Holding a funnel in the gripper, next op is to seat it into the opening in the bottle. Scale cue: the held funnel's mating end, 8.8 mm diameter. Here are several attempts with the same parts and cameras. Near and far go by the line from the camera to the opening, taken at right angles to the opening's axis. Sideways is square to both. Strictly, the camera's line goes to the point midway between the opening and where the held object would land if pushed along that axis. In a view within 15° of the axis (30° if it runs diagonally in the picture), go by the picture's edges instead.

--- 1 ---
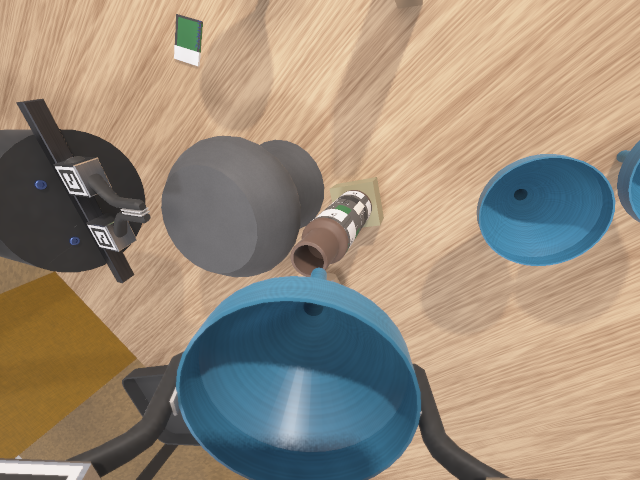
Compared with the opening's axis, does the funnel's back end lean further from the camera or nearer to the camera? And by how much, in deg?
12° nearer
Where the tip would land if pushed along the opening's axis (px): (326, 264)
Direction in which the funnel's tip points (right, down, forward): [0.07, -0.31, 0.95]

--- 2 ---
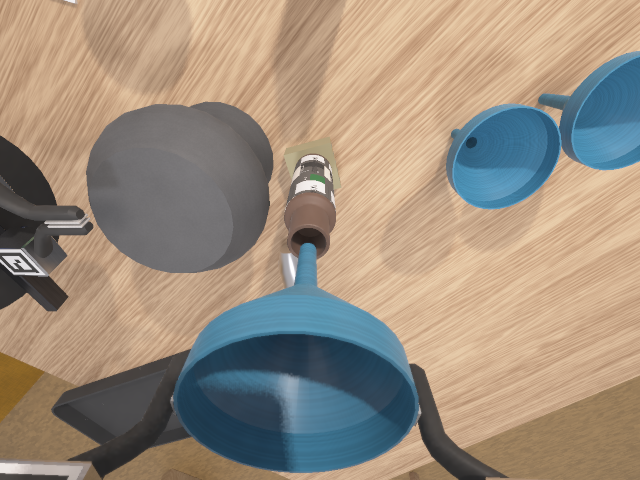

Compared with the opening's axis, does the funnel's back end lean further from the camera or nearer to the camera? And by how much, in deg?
0°
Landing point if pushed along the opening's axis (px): (308, 243)
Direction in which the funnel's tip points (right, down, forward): [0.00, -0.51, 0.86]

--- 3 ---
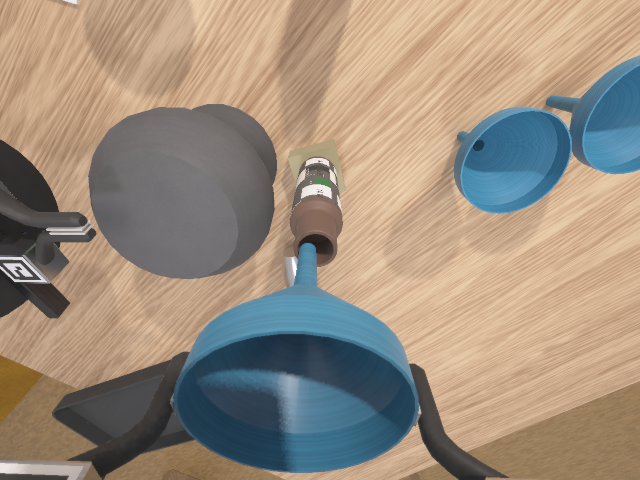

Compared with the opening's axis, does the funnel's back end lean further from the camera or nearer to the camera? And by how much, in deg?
0°
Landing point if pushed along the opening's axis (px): (308, 248)
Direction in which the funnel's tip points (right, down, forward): [0.00, -0.51, 0.86]

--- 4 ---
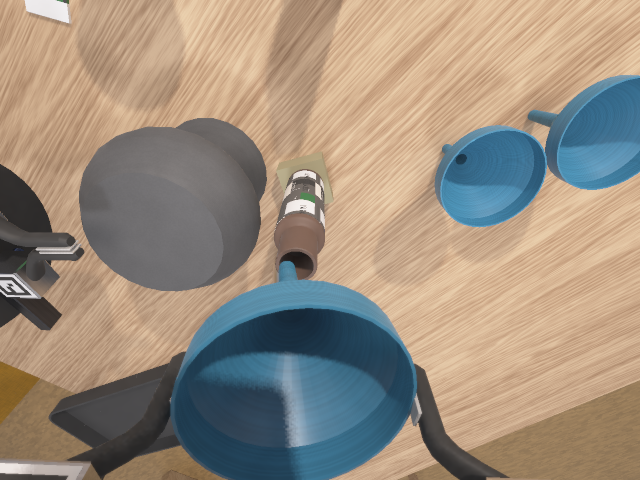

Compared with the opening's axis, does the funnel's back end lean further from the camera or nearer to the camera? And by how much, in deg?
10° nearer
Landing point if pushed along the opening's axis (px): (287, 263)
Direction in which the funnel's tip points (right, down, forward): [-0.14, -0.37, 0.92]

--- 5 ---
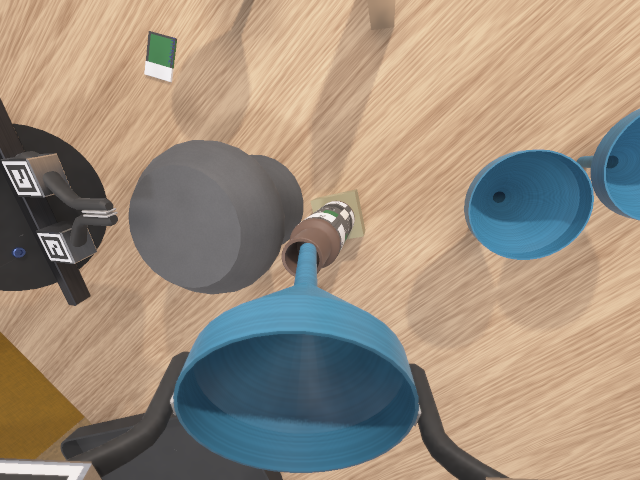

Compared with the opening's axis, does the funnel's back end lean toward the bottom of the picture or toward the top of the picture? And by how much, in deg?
16° down
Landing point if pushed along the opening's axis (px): (309, 248)
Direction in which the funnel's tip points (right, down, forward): [0.00, -0.51, 0.86]
